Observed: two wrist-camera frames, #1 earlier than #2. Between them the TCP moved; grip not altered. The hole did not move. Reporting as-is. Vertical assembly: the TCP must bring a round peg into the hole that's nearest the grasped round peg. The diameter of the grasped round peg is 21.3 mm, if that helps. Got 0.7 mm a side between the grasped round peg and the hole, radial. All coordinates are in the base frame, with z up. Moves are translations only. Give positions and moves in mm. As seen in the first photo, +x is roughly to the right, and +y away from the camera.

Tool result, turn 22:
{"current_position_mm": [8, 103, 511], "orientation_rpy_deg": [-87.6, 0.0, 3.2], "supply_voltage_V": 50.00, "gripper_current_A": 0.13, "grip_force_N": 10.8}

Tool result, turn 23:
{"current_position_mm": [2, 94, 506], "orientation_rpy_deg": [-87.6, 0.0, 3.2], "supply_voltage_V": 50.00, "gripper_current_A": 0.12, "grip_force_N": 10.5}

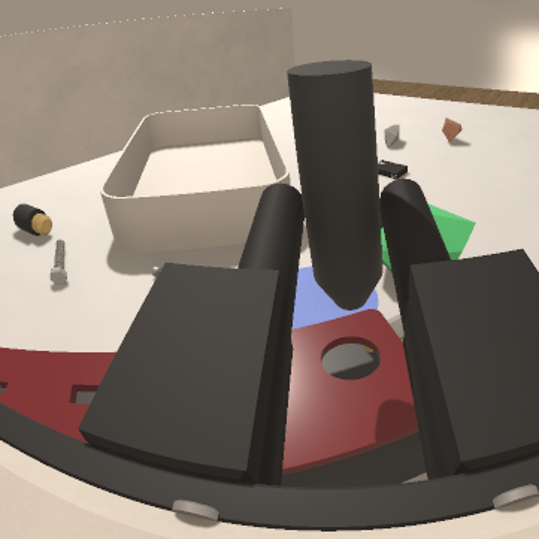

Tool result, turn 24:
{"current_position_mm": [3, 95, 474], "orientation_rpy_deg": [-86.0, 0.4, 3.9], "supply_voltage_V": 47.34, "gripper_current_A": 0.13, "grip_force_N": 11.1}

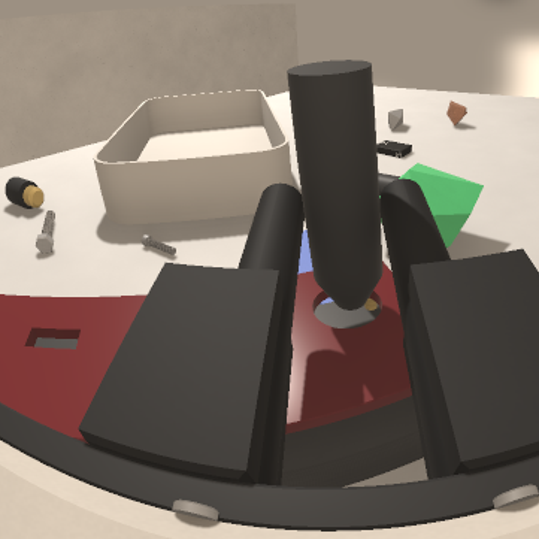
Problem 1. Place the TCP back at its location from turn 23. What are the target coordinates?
[2, 94, 506]

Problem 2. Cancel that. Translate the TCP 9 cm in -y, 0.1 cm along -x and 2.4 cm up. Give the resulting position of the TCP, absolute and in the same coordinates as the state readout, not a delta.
[2, 5, 498]
